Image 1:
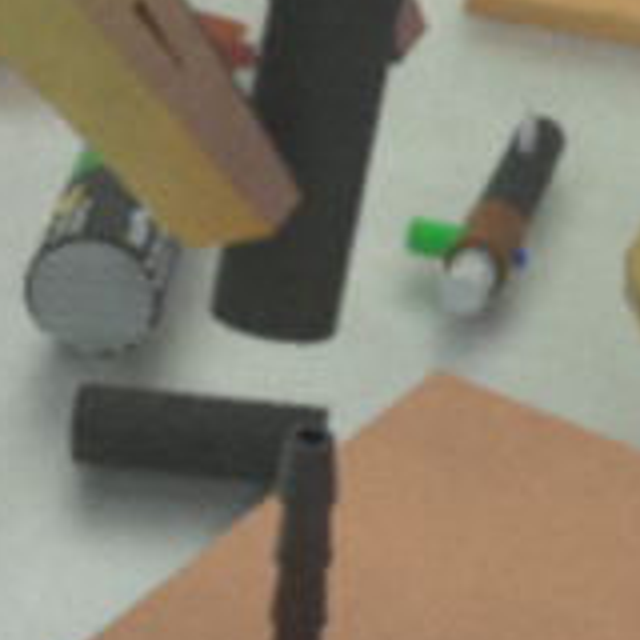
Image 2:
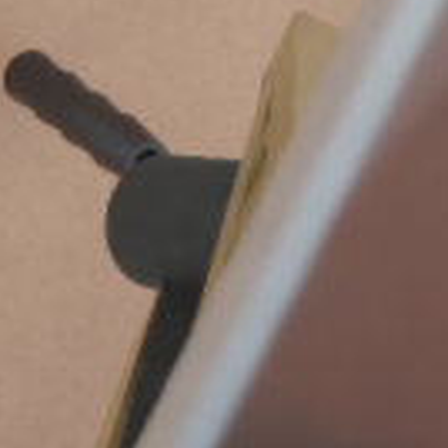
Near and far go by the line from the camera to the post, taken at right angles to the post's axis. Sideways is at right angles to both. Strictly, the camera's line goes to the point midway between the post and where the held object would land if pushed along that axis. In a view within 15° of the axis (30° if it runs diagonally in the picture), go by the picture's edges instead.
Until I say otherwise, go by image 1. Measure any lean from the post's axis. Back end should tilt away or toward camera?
toward
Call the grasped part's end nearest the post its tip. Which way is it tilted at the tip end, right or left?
left
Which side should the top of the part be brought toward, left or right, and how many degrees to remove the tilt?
Left, 7°
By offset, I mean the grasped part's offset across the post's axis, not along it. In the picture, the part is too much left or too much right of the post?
Too much left
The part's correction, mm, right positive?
3.6 mm
